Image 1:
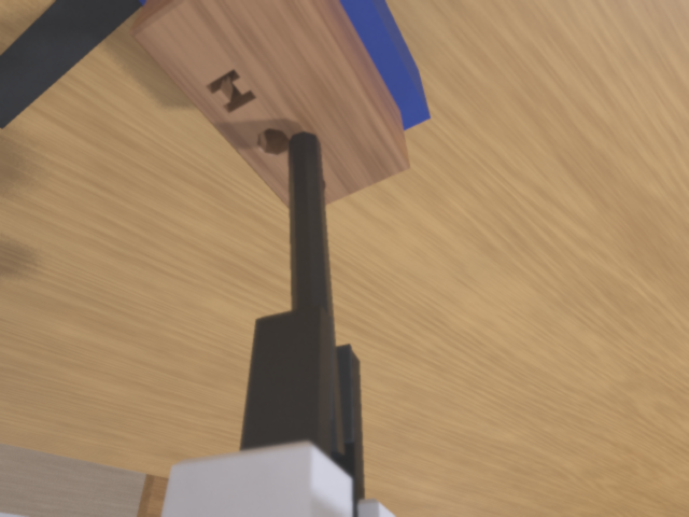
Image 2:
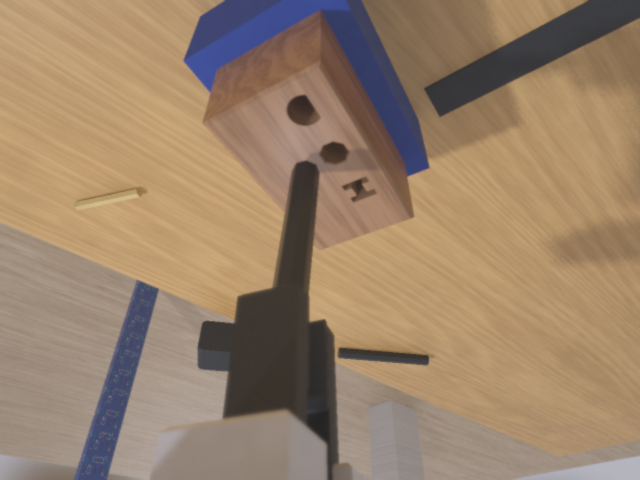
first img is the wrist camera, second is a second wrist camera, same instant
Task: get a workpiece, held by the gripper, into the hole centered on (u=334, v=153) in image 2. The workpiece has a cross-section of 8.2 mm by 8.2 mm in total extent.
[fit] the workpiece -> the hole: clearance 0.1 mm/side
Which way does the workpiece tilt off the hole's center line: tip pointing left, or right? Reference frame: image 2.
right
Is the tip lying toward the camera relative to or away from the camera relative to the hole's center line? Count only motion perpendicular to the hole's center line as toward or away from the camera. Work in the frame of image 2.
away
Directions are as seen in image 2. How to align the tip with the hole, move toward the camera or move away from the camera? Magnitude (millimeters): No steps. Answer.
toward, 3.2 mm
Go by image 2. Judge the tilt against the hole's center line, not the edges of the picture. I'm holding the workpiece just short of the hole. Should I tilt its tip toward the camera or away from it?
Toward the camera.
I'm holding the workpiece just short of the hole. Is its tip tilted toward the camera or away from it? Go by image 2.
Away from the camera.
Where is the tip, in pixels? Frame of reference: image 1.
[304, 143]
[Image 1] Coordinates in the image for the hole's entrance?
[273, 142]
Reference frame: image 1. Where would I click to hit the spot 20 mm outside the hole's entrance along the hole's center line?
[268, 190]
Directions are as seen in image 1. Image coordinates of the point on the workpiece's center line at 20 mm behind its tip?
[307, 199]
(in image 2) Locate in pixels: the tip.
[305, 171]
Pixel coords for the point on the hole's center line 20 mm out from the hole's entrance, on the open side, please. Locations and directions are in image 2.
[335, 198]
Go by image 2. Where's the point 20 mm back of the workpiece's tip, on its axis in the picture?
[300, 212]
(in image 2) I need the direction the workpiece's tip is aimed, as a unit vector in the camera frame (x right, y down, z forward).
[0.05, -0.68, 0.73]
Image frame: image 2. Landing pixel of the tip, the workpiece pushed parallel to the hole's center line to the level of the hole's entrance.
[306, 161]
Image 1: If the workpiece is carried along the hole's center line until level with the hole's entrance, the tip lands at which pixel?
[304, 132]
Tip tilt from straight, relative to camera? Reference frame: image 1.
6° toward the camera.
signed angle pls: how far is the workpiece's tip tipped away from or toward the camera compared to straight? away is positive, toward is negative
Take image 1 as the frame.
-6°
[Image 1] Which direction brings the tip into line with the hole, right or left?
left
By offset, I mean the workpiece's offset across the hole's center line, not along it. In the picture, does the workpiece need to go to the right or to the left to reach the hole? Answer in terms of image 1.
It needs to go to the left.
